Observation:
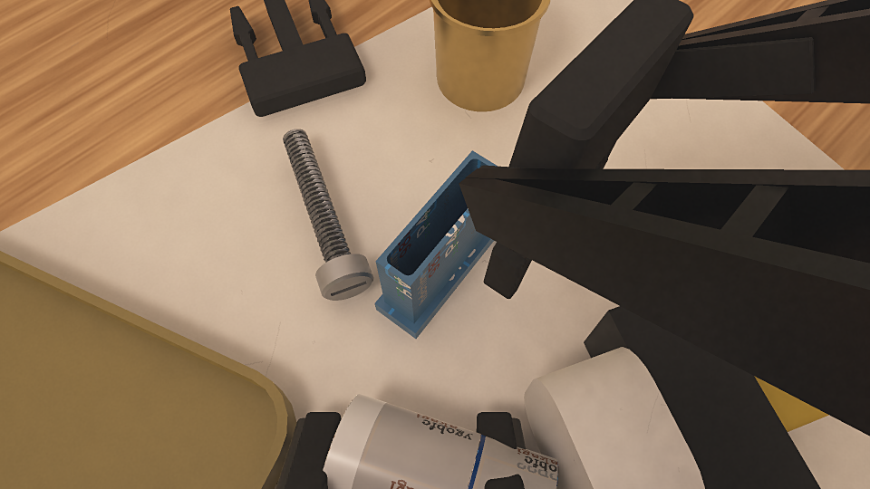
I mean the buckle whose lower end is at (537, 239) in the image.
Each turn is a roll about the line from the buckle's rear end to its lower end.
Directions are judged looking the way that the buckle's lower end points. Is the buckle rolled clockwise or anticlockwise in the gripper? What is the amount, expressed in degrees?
Anticlockwise, 6.5°
